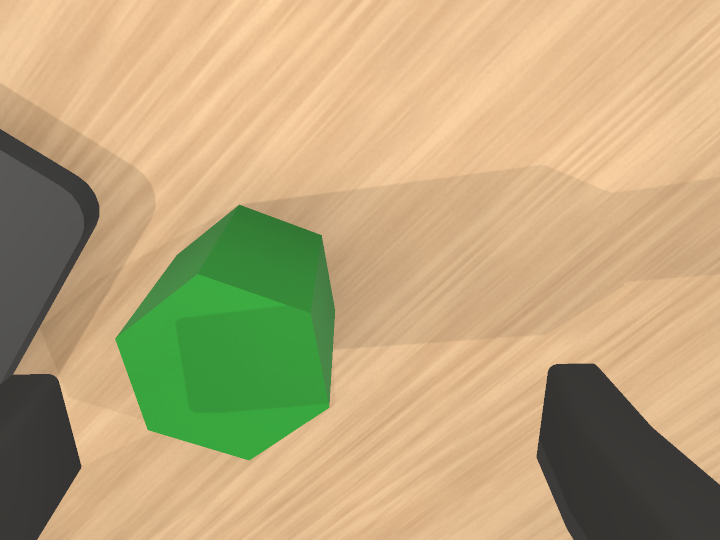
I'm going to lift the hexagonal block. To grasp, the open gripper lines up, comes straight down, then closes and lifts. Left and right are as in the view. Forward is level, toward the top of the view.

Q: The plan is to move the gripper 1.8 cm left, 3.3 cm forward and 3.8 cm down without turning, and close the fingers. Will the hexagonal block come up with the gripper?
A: No
